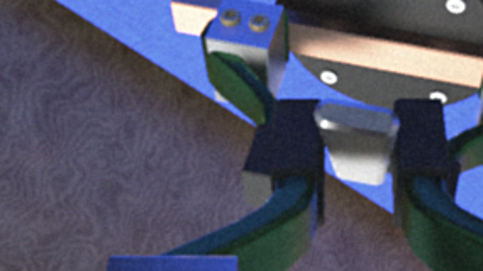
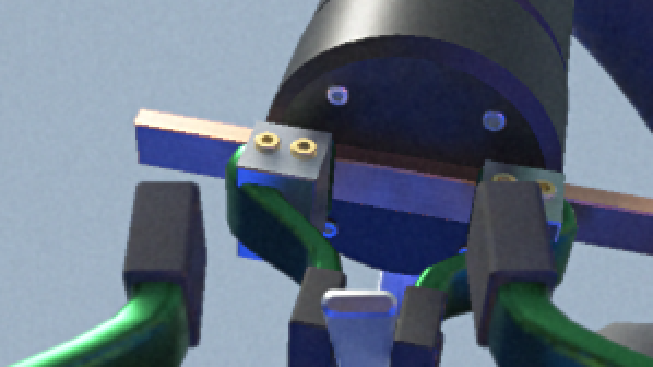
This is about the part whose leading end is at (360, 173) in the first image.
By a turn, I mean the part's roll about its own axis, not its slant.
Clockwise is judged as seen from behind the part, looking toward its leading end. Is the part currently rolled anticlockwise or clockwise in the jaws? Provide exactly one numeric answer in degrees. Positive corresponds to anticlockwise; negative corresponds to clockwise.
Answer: -11
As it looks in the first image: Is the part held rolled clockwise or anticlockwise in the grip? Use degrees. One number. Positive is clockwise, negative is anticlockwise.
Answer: +11
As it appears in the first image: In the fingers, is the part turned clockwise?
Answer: Yes
